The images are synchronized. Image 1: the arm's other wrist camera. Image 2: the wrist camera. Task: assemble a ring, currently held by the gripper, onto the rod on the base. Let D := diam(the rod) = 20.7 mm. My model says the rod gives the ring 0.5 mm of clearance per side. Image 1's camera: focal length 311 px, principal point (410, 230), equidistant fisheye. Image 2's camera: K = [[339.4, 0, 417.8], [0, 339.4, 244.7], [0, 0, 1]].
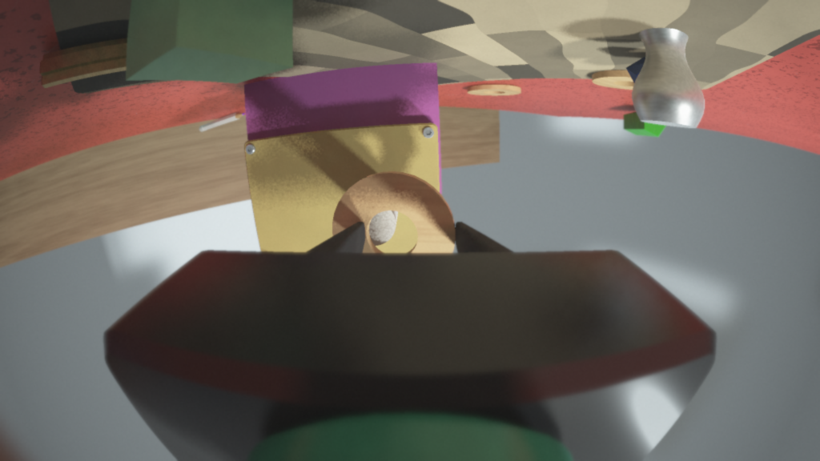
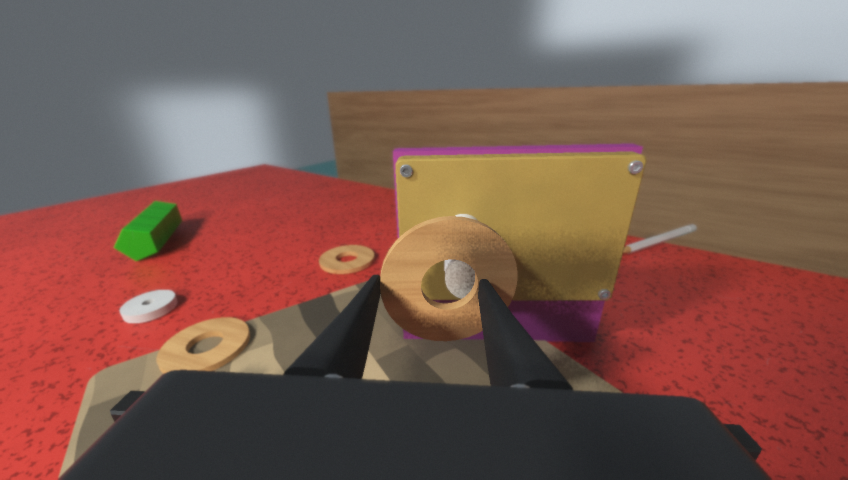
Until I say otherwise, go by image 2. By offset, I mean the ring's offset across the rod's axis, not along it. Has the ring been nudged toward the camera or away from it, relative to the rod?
Toward it
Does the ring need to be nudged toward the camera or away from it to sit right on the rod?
Away from it
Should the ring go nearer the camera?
No
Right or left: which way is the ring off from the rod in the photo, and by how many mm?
Left, 9 mm
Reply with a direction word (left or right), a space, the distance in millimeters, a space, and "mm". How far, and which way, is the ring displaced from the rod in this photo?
left 9 mm
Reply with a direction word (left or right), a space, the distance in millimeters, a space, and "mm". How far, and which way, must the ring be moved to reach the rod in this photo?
right 9 mm
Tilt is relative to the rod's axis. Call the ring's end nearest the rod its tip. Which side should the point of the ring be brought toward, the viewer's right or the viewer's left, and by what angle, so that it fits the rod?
The viewer's right, 8°
